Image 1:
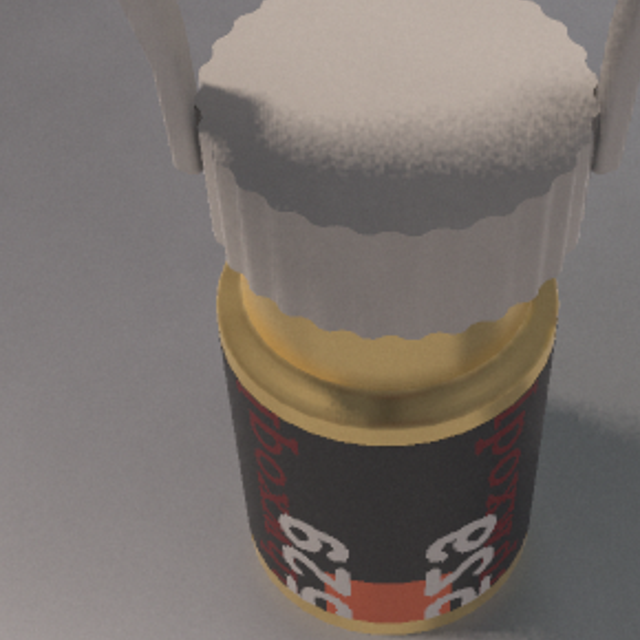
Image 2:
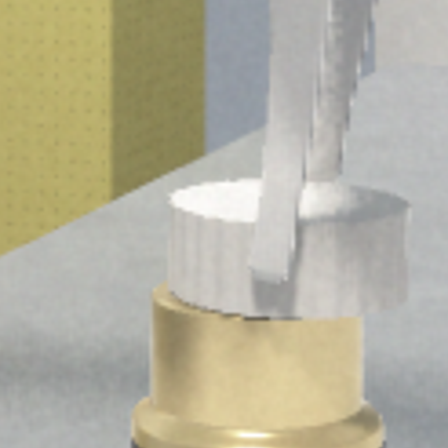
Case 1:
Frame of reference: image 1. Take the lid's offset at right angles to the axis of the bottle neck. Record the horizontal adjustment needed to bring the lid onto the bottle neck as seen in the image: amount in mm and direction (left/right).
1.3 mm left
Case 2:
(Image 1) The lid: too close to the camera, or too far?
Too close
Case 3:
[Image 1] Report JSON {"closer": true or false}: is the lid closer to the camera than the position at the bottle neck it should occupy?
{"closer": true}
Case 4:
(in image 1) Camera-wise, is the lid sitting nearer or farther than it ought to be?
nearer
